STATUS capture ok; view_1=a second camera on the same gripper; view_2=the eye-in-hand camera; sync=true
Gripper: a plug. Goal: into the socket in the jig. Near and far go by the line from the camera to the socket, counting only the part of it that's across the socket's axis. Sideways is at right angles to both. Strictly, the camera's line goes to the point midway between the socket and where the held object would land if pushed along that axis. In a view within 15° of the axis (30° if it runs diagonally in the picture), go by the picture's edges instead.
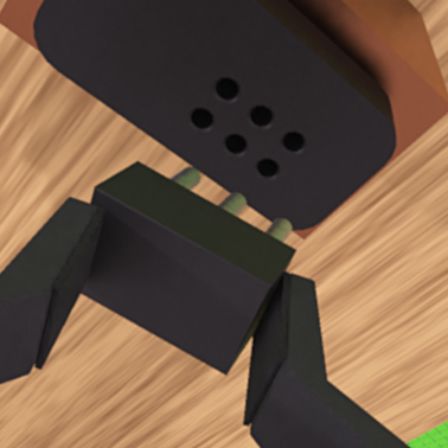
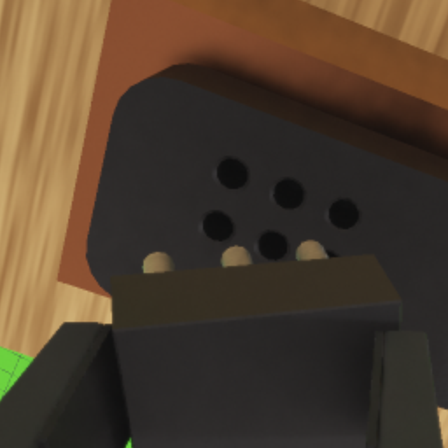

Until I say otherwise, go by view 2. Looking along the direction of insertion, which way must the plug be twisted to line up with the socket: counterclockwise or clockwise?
clockwise
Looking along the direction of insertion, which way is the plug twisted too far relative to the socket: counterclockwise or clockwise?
counterclockwise
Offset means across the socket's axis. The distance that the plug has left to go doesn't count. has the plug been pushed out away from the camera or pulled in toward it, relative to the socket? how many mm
pulled in toward the camera, 1 mm
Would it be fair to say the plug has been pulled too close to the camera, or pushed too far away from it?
pulled
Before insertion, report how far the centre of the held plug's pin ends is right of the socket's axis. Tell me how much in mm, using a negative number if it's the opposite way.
-1
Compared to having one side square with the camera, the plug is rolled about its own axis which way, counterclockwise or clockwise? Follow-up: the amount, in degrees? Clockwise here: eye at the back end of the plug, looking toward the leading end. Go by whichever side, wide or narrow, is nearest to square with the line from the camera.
11° clockwise
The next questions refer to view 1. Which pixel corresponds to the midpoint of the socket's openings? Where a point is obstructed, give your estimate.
[248, 131]
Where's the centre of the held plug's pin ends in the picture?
[228, 222]
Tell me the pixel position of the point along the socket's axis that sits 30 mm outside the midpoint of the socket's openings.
[235, 189]
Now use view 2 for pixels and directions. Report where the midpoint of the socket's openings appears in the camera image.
[279, 221]
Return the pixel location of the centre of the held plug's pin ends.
[238, 292]
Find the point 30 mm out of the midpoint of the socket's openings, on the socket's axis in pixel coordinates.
[253, 271]
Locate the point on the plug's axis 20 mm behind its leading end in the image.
[256, 353]
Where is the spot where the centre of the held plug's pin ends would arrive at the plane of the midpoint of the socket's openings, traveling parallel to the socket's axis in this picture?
[279, 216]
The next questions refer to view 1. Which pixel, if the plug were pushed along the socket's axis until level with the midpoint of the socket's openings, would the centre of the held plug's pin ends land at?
[246, 134]
